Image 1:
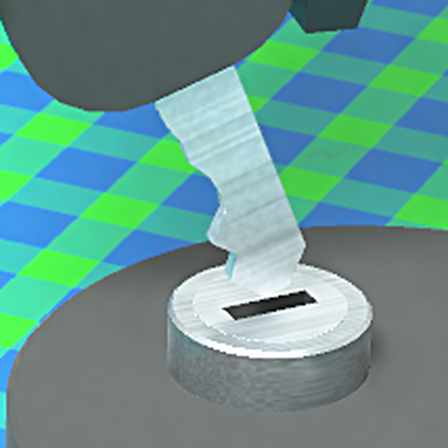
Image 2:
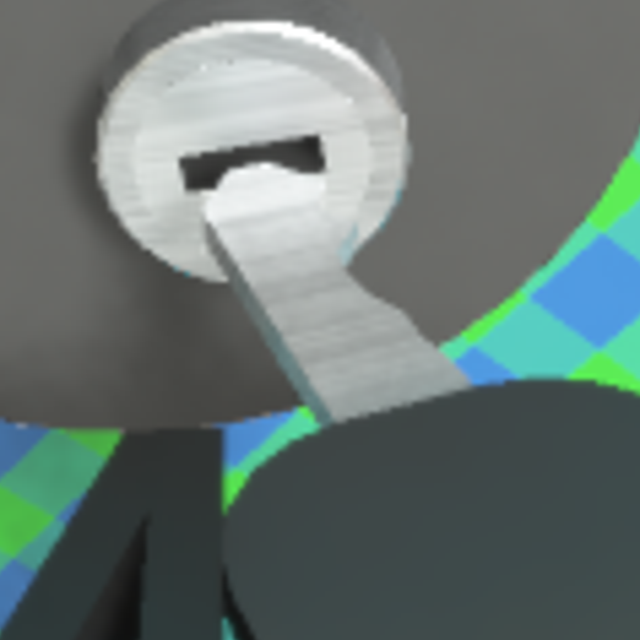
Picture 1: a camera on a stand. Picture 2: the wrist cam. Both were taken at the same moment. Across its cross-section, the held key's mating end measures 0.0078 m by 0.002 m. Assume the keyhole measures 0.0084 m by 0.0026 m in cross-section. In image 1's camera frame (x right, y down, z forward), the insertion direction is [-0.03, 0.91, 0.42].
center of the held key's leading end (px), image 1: (273, 286)
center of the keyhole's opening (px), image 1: (270, 305)
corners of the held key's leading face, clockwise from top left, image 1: (258, 287), (282, 276), (288, 285), (265, 297)
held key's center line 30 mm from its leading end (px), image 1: (159, 6)
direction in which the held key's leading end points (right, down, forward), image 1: [0.33, 0.82, 0.47]
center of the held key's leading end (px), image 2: (248, 181)
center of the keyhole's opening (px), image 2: (252, 163)
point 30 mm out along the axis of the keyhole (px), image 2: (249, 511)
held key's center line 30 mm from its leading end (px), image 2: (475, 521)
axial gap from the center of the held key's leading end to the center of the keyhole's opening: 0.2 cm
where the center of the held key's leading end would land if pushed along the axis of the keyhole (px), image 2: (248, 162)
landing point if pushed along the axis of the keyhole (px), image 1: (272, 305)
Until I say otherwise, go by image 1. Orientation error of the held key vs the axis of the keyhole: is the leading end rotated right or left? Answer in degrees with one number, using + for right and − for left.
21
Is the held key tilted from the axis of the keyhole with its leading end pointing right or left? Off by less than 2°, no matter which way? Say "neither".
right
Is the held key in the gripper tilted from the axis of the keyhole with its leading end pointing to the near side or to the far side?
far side
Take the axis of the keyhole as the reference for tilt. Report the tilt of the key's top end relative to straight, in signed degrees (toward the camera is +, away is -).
+5°
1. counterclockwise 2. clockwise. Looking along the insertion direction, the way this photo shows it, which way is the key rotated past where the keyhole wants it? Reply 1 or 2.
2
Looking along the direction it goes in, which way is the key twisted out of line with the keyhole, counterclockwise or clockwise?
It's twisted 11° clockwise out of line.
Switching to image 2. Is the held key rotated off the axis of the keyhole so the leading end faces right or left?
left
